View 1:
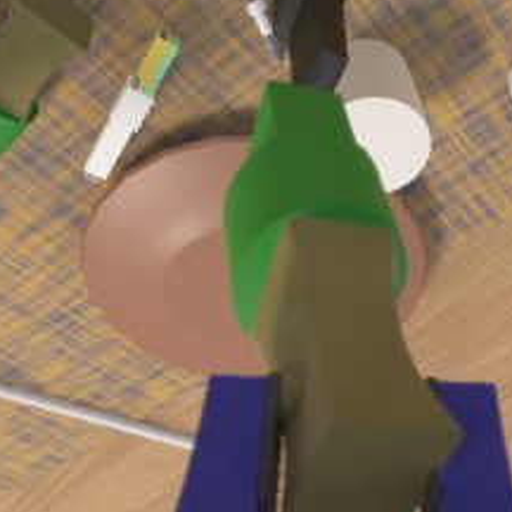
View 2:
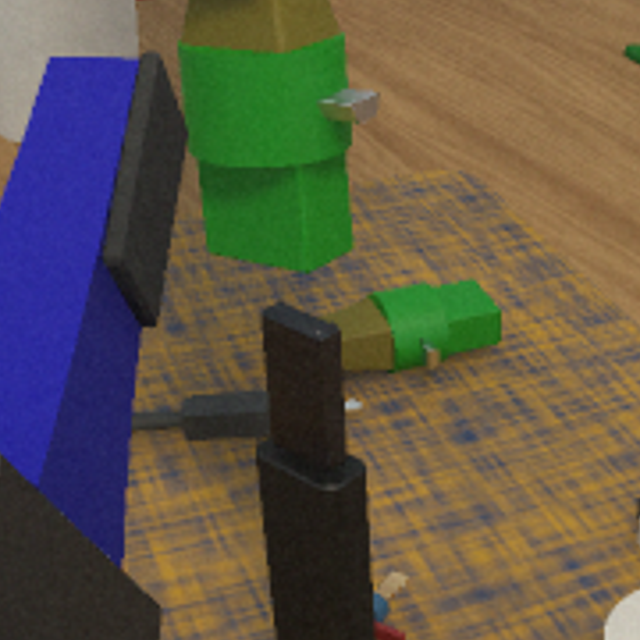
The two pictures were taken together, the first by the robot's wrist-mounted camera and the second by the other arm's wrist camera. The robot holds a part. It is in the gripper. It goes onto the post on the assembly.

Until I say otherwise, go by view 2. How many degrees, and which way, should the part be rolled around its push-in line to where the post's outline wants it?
6° clockwise.
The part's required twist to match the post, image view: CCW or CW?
CW
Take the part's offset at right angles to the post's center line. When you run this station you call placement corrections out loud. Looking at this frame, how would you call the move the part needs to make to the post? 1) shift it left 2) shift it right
2
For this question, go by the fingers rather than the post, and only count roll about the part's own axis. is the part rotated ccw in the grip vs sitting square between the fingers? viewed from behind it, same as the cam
no
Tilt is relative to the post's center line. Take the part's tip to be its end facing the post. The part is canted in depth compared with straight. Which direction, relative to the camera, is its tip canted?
Toward the camera
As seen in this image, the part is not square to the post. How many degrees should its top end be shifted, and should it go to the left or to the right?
2 degrees, to the right
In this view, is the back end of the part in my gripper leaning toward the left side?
Yes
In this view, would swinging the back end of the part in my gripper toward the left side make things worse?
Yes
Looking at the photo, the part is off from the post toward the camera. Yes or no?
Yes
